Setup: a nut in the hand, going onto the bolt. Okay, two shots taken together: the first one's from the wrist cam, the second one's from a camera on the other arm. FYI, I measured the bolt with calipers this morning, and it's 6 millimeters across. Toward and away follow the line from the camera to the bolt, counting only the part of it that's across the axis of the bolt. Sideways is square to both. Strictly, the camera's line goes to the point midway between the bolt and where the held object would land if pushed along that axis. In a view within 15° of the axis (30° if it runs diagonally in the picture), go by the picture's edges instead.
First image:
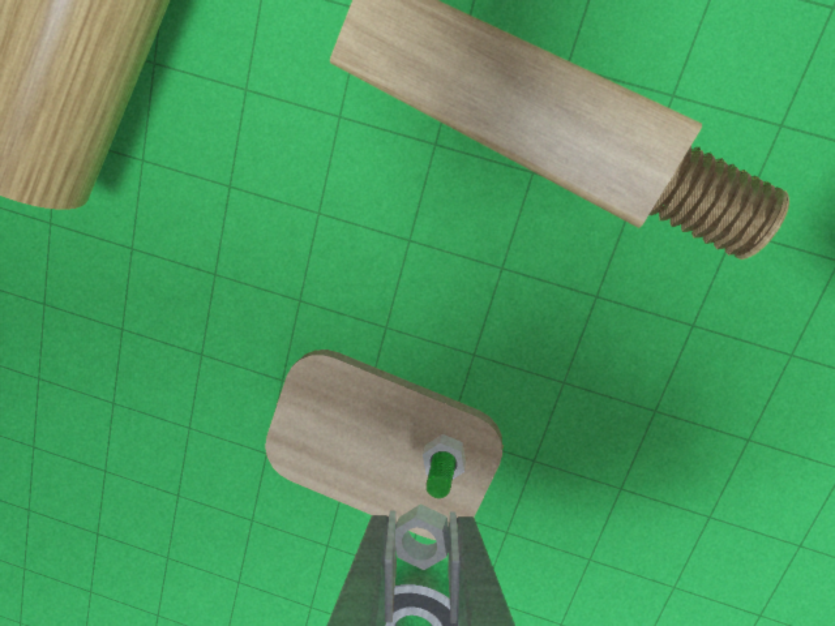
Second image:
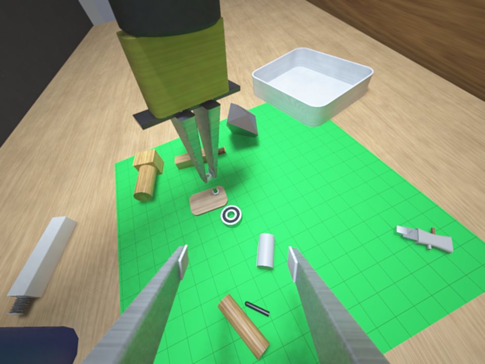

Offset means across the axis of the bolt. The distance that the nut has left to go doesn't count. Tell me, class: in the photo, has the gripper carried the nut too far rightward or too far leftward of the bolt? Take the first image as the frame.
It has carried it too far leftward.
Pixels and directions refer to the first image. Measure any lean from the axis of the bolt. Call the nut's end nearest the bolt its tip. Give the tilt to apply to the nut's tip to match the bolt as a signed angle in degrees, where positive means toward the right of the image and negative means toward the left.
-5°
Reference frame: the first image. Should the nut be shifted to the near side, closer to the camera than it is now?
No
